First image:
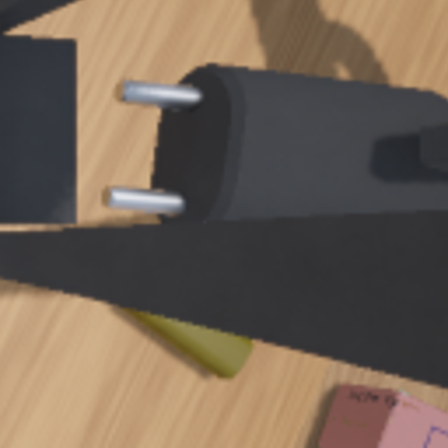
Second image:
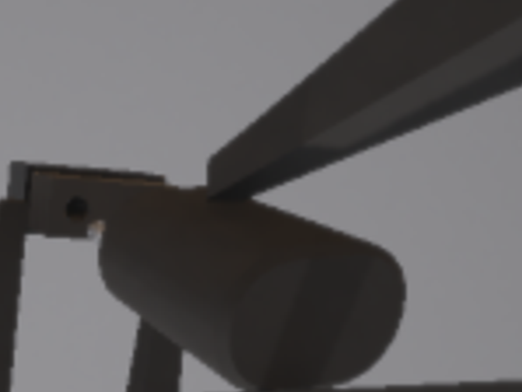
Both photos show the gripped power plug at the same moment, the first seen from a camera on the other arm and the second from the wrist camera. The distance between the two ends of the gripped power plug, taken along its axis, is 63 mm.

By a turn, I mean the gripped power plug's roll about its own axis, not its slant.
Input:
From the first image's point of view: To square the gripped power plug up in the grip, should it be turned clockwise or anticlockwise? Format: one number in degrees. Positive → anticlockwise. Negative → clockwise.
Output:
7.8
